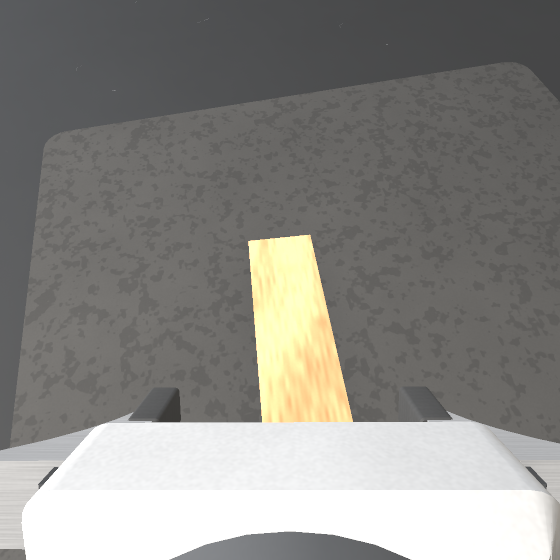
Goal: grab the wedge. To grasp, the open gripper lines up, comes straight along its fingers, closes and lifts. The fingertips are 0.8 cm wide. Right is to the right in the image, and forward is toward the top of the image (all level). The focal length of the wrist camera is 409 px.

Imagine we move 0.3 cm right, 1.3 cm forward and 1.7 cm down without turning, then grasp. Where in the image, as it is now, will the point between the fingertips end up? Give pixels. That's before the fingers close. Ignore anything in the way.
(297, 377)

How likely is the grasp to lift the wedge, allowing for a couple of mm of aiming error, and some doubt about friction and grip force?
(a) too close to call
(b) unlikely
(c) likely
b

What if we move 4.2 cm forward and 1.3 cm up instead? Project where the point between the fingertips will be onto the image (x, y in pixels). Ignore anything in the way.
(287, 261)

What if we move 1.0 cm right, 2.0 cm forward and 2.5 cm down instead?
(315, 366)

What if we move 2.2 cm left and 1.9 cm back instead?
(208, 475)

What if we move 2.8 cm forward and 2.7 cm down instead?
(288, 349)
